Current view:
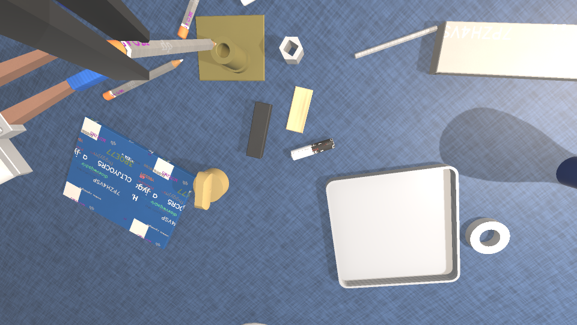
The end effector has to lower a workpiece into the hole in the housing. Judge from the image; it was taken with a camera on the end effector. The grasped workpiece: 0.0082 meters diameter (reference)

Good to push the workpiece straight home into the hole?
No. Tilt the workpiece's back end 6.5 degrees right and 15.0 degrees up in the image, pivoting on its leading end. Move the workpiece 1.0 mm right and 2.1 mm down in the image. Then guide it straight in.
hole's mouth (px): (222, 50)
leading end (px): (215, 43)
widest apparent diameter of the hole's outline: 14 px
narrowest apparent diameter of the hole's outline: 13 px
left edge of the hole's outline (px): (216, 50)
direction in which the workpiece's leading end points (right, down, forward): [0.22, -0.47, 0.86]
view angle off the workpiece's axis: 28.0 degrees
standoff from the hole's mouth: 11.4 mm
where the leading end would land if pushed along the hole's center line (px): (221, 47)
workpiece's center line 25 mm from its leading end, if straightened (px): (200, 33)
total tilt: 16.4 degrees
